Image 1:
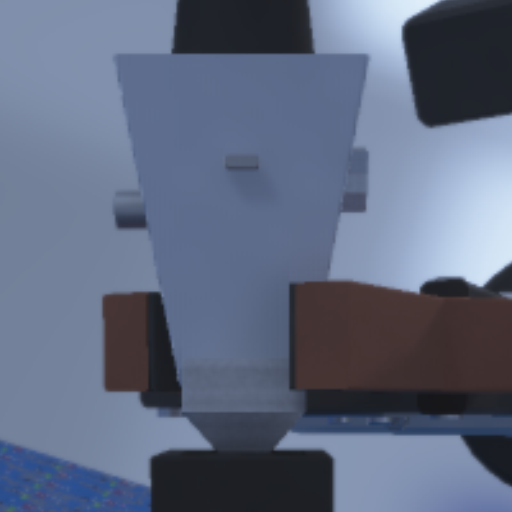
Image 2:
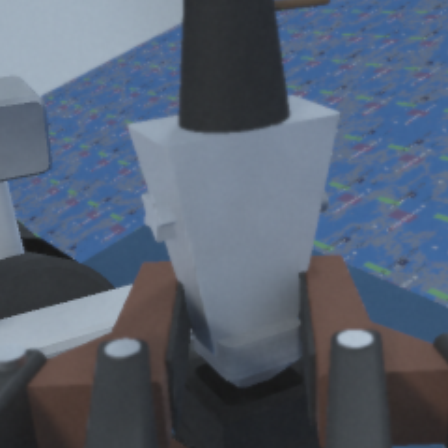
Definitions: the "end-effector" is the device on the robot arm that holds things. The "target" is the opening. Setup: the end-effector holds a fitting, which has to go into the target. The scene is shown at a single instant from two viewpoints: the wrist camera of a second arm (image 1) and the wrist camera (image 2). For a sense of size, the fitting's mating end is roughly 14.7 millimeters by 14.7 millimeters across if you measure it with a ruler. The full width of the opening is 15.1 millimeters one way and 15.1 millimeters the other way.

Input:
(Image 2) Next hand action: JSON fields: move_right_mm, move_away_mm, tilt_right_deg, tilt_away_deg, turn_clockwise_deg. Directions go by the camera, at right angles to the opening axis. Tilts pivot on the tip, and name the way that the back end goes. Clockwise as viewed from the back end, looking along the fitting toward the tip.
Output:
{"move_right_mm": 0.0, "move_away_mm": 0.0, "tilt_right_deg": 0, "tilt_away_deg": 0, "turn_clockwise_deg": 0}
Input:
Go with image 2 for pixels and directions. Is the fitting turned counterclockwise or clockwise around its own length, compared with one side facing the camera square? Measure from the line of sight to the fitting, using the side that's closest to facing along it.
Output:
Counterclockwise
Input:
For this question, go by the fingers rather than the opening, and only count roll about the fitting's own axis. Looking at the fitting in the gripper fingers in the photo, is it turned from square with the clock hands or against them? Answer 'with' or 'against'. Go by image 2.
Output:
against
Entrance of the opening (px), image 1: (244, 452)
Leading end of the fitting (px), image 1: (244, 450)
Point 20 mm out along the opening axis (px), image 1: (244, 286)
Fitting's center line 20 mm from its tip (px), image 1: (244, 285)
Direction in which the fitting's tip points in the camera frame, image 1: [0.00, 0.99, 0.12]
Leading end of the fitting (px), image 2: (248, 374)
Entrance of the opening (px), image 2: (248, 375)
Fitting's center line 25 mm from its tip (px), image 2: (241, 241)
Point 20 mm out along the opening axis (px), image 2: (242, 270)
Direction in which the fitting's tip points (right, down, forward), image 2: [0.03, 0.89, 0.45]
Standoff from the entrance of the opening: 0 mm
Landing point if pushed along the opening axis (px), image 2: (248, 375)
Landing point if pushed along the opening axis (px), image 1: (244, 452)
